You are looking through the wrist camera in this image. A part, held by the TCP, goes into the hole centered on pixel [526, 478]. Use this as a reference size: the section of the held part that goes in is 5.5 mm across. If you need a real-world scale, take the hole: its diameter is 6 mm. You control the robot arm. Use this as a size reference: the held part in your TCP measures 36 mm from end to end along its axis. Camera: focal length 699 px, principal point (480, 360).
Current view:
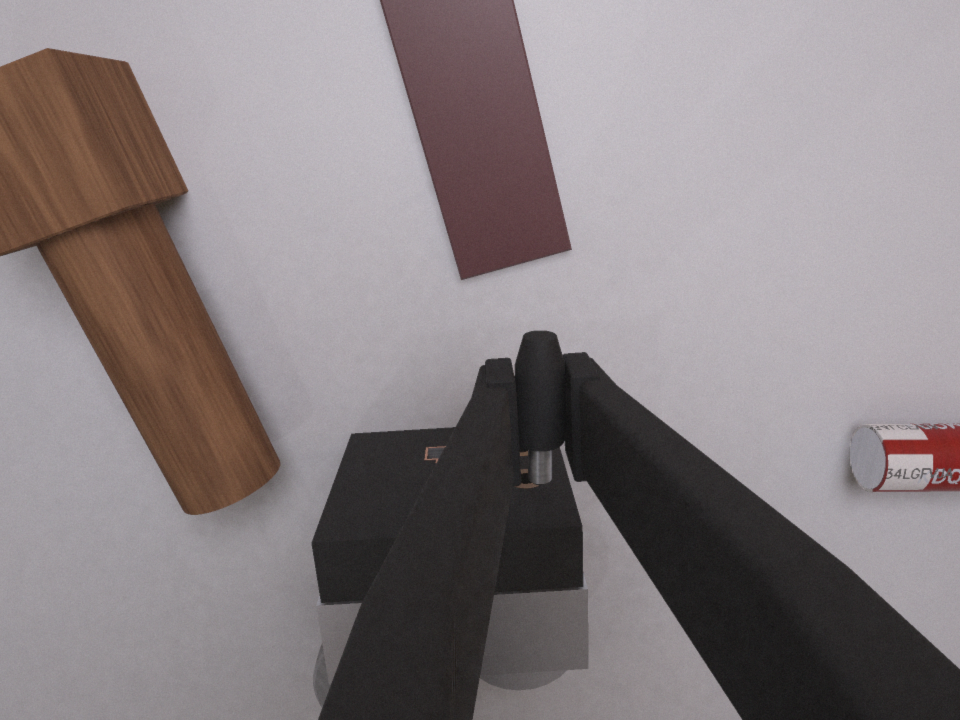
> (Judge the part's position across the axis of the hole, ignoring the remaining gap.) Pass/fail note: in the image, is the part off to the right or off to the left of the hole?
Off to the right
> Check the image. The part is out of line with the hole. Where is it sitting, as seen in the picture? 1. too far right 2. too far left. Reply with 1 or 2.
1
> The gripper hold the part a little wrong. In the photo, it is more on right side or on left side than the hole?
Right side
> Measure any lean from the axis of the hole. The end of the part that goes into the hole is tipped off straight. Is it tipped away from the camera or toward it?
away
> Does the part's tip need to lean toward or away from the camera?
It needs to lean toward the camera.
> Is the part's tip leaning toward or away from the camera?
It's leaning away from the camera.
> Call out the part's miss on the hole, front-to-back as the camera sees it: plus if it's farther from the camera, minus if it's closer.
-20 mm
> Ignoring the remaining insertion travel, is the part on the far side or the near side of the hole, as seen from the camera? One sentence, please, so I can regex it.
It is on the near side.
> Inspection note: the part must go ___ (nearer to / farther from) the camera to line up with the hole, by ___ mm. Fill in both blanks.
Farther from, 20 mm
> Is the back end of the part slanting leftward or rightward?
It slants rightward.
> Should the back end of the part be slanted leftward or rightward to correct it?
It should be slanted leftward.
